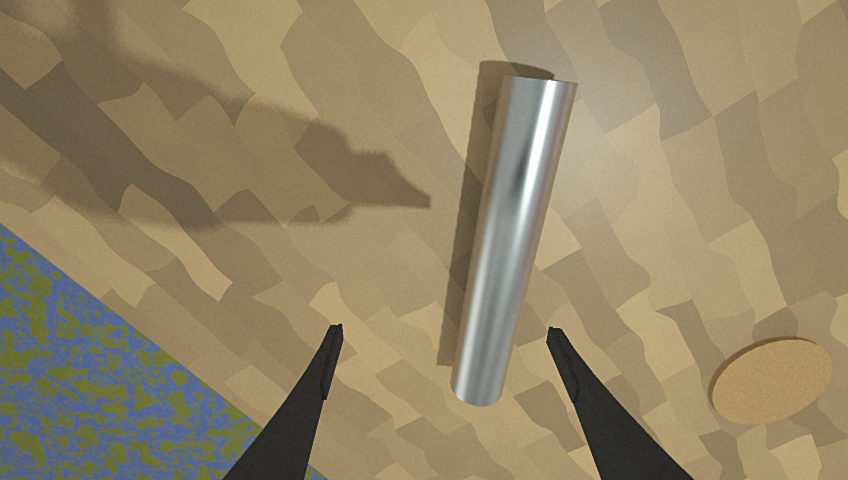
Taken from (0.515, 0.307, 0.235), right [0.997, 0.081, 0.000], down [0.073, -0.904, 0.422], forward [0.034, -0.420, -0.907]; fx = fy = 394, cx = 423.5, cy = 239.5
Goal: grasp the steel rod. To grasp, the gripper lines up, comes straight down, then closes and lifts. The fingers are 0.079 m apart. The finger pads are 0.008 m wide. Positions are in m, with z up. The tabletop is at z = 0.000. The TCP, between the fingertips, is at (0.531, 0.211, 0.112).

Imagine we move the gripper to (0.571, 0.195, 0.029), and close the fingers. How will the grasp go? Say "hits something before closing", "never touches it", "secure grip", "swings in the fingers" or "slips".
slips
